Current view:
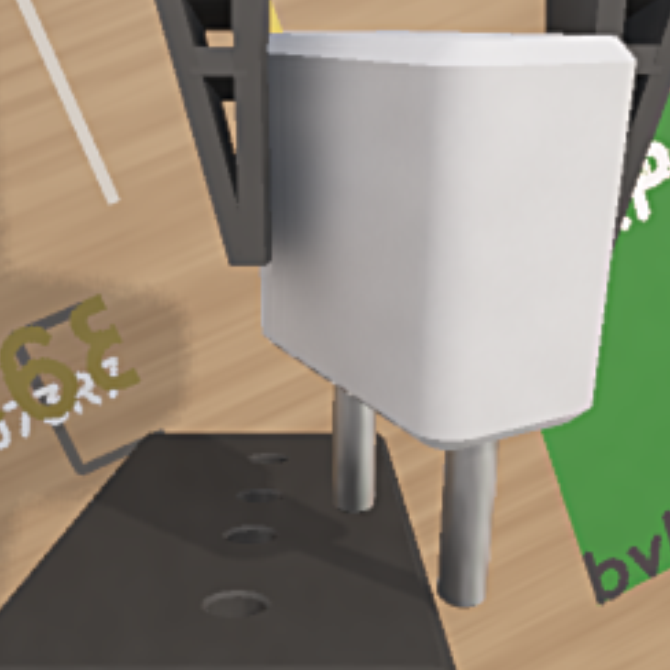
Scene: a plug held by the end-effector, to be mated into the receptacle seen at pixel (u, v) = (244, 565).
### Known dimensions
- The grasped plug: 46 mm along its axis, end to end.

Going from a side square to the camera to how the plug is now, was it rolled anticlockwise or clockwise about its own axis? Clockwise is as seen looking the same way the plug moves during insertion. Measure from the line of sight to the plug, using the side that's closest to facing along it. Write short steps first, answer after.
Across its tip, its midline runs from [384, 553] to [420, 542]
Square to the camera, that would run from [380, 546] to [424, 548]
So it's rolled about 34° anticlockwise
Answer: Anticlockwise
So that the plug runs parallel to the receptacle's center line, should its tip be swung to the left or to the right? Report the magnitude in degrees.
0°
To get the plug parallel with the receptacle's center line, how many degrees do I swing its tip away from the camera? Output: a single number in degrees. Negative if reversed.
-12
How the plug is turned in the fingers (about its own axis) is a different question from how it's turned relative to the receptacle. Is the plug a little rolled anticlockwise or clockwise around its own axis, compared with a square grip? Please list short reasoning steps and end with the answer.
Across its tip, its midline runs from [384, 553] to [420, 542]
Square in the fingers, that would run from [380, 547] to [424, 547]
So it's rolled about 28° anticlockwise
Answer: Anticlockwise
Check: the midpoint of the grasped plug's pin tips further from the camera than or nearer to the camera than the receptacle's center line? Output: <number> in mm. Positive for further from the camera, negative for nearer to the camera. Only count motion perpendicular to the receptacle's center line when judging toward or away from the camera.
-0.9
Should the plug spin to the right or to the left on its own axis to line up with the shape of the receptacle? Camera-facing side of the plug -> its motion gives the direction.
Left
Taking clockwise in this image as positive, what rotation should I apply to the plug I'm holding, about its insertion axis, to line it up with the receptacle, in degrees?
+28°
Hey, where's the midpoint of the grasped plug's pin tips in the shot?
[402, 547]
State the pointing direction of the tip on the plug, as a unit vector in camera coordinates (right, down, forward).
[0.00, 0.91, 0.41]
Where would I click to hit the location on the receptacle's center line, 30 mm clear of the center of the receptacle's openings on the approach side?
[238, 255]
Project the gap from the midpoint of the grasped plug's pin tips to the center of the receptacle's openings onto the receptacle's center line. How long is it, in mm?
2.2 mm
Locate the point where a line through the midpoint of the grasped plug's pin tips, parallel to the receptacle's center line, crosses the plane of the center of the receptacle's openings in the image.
[402, 569]
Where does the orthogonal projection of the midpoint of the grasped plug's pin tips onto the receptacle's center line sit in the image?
[243, 544]
